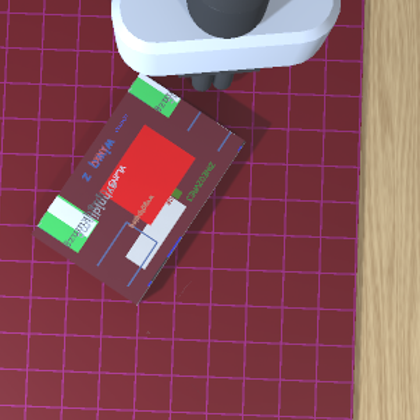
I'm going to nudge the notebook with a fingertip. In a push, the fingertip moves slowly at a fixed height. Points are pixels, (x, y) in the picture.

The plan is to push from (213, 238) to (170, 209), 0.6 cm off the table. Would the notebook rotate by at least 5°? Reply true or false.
false

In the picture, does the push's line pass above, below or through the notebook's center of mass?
Through it

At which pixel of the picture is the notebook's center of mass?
(138, 188)

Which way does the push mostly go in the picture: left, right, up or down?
left
